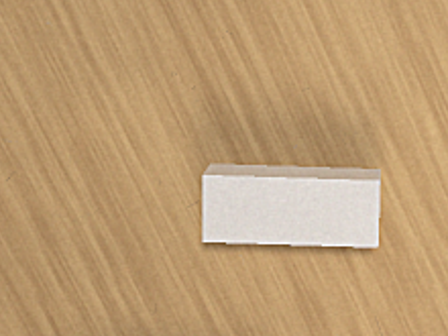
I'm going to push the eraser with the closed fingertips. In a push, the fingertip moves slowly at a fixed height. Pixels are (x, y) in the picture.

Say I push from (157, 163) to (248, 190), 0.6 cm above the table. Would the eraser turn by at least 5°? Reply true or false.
false
